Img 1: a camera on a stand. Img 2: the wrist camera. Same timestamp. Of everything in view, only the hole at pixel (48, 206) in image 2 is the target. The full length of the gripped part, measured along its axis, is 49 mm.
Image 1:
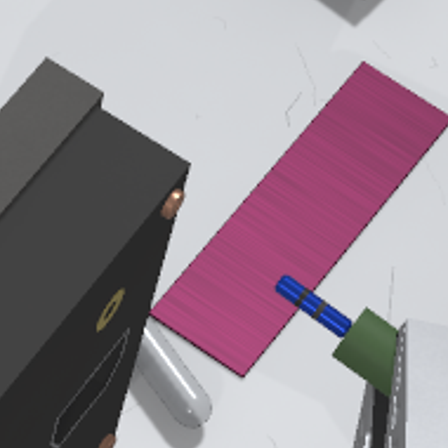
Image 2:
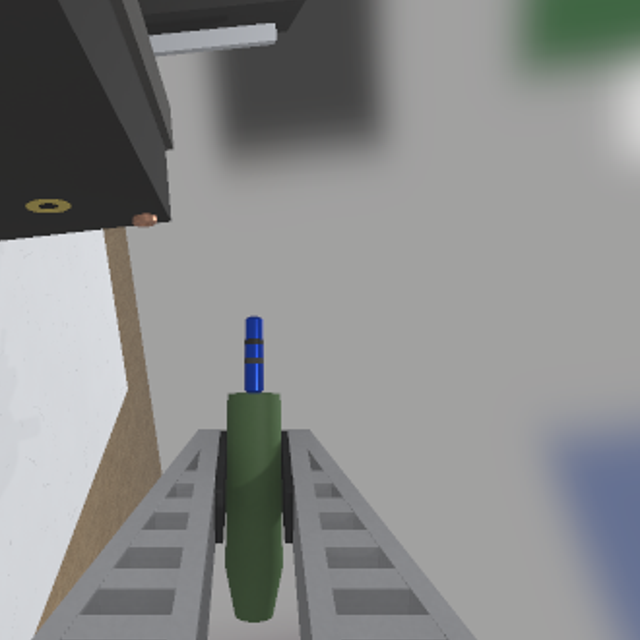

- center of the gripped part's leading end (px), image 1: (278, 281)
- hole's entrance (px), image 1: (110, 310)
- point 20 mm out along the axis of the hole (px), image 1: (204, 370)
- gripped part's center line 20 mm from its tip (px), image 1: (378, 353)
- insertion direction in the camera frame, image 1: [-0.83, -0.51, 0.24]
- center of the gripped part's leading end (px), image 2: (254, 317)
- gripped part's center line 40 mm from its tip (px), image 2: (254, 551)
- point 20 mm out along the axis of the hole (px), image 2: (49, 301)
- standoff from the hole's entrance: 0.0280 m
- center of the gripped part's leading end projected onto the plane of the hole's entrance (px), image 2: (237, 182)
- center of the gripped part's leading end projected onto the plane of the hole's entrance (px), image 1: (137, 192)
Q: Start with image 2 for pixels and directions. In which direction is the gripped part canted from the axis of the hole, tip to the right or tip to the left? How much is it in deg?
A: right, 6.8°
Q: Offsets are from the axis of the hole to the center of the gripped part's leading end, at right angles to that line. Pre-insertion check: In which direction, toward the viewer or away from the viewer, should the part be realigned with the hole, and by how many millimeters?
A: Away from the viewer, 8.3 mm
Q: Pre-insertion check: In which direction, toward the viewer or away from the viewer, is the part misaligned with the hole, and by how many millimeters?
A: Toward the viewer, 8.3 mm
